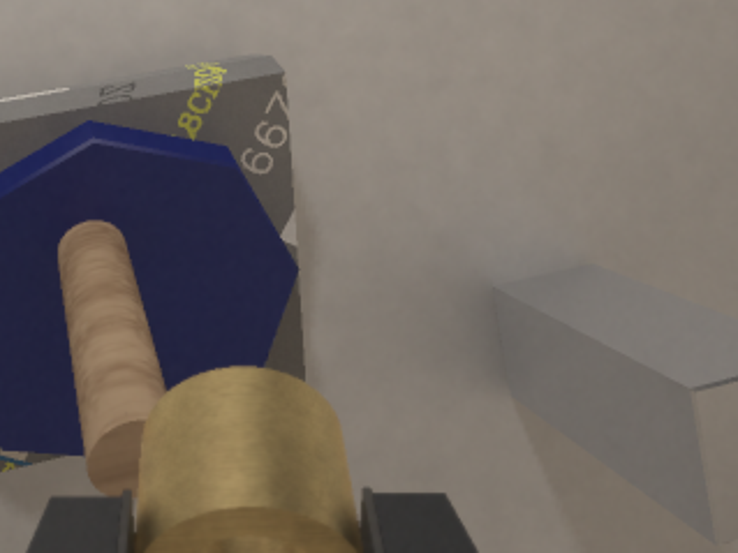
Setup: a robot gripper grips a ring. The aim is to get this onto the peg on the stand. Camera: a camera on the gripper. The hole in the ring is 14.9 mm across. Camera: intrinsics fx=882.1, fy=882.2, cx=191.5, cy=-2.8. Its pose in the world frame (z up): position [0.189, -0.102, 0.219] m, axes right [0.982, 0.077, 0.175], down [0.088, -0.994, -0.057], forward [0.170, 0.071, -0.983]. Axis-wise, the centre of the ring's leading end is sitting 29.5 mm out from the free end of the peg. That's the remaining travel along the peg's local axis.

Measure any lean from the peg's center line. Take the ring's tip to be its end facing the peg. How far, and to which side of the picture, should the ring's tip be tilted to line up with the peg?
14° to the left
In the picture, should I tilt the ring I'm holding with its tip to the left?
Yes
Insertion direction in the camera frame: [-0.22, -0.28, 0.93]
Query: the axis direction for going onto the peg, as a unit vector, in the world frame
[-0.08, 0.33, -0.94]
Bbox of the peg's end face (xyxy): [87, 420, 181, 498]
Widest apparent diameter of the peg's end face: 98 px
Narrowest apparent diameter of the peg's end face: 74 px
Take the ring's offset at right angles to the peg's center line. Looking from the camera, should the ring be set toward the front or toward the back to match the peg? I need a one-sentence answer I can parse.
It should be set toward the back.
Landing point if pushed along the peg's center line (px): (185, 285)
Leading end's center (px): (242, 442)
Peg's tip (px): (135, 460)
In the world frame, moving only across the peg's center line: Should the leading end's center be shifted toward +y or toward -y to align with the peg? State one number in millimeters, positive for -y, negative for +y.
+28
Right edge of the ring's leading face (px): (341, 428)
